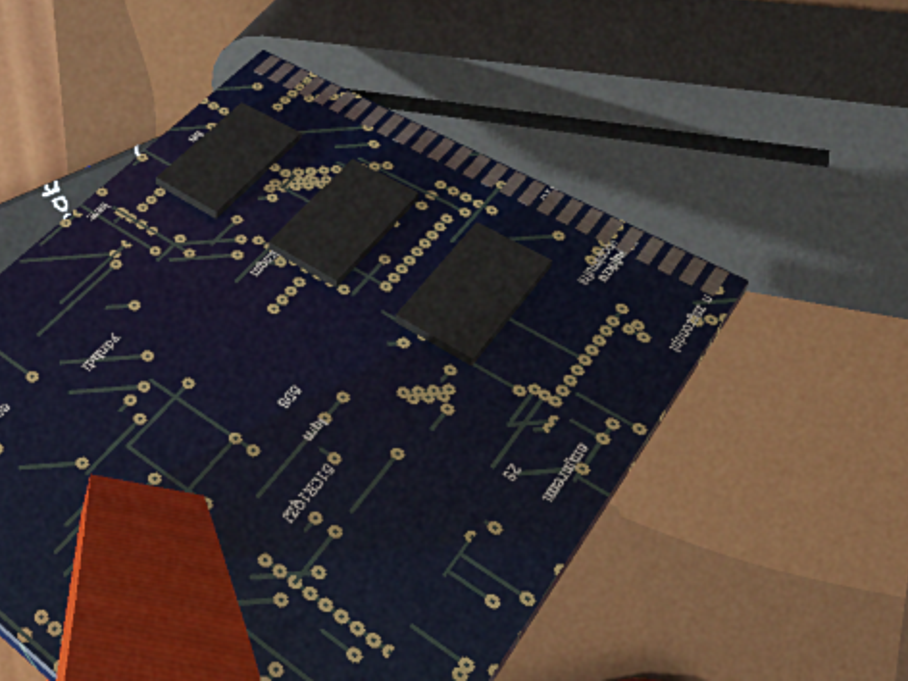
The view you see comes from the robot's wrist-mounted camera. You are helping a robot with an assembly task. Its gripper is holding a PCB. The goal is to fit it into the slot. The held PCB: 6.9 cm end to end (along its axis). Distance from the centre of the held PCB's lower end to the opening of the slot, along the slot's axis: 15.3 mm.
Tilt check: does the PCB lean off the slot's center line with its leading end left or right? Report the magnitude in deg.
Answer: 11 deg right
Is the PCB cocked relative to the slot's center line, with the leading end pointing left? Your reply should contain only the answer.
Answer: no
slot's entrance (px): (549,122)
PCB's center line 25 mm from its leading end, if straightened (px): (414,277)
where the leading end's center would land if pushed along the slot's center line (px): (510,98)
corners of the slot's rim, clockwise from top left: (316,84), (825,149), (824,166), (317,99)
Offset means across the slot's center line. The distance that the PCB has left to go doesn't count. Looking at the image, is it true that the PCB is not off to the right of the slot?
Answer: Yes
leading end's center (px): (479,156)
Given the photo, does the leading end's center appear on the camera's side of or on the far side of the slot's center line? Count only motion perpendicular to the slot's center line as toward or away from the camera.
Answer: camera's side
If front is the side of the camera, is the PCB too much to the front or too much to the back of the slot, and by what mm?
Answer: Too much to the front, 0.6 mm.
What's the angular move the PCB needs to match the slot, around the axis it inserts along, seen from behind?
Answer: 11 degrees counterclockwise
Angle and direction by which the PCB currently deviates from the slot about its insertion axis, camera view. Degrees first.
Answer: 11° clockwise
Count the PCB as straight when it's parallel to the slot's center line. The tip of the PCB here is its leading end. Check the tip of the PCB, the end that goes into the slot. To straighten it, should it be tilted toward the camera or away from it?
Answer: Away from it
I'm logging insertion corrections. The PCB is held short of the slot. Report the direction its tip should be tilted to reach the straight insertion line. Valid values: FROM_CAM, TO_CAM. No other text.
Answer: FROM_CAM
